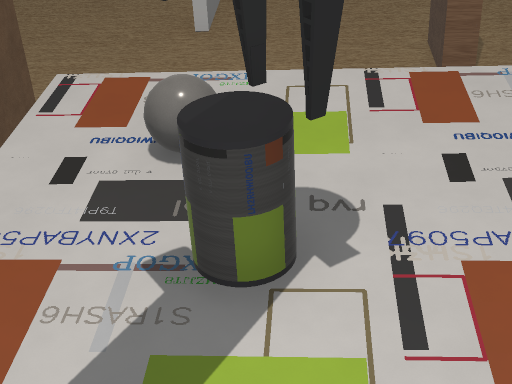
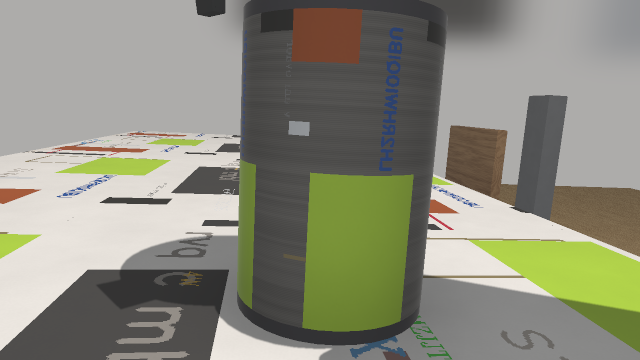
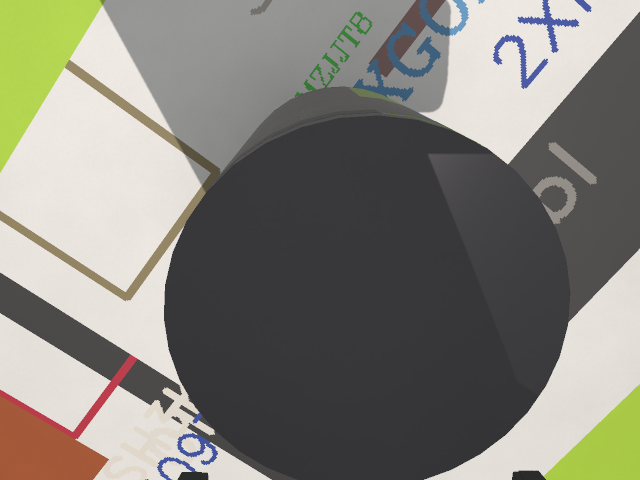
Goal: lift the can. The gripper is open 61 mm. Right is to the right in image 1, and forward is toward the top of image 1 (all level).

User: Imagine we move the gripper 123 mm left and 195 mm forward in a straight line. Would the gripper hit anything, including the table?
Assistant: Yes.
